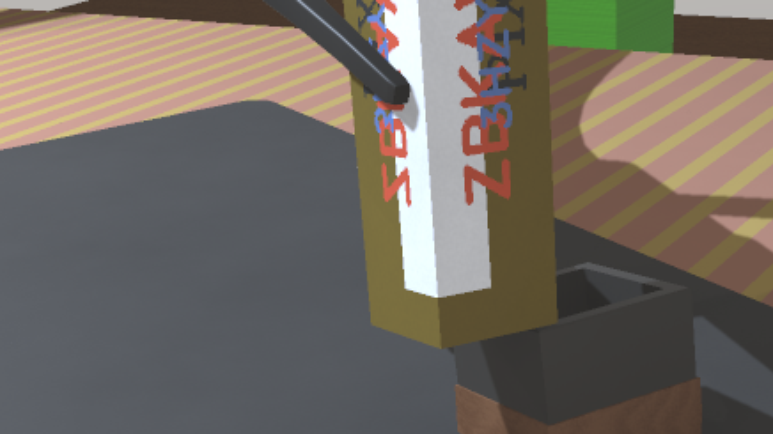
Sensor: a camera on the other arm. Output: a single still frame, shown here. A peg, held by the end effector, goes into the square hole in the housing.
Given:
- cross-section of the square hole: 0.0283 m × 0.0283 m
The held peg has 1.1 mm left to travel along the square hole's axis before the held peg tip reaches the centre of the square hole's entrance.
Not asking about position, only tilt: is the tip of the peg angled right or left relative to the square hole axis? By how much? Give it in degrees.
Left, 4°

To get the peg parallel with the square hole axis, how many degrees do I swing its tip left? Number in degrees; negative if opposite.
-4

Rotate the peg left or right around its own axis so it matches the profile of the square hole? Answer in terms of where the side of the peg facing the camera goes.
Left

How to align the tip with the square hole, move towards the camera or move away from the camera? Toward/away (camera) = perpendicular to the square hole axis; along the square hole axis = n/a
Away

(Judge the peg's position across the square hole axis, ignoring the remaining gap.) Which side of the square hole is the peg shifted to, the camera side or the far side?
The camera side, 17.1 mm.

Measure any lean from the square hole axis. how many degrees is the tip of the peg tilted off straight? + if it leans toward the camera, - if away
+2°

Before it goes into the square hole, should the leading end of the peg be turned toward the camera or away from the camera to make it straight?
away

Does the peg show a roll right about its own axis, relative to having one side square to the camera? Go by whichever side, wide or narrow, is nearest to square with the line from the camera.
Yes

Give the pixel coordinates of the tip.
(462, 324)

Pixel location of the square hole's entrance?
(565, 293)

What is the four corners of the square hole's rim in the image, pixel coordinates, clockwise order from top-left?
(471, 298), (584, 267), (664, 288), (544, 323)

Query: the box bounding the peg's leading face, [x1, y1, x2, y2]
[371, 301, 557, 349]

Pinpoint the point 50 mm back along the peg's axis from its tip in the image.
(446, 50)

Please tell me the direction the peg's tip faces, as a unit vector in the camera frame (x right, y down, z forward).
[0.07, 0.93, 0.36]

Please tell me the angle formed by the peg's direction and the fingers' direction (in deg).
65°

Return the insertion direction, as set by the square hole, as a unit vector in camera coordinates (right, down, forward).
[0.13, 0.91, 0.40]

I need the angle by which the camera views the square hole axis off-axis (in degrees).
75°

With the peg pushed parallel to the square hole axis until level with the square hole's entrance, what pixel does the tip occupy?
(463, 329)

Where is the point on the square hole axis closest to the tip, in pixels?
(565, 288)
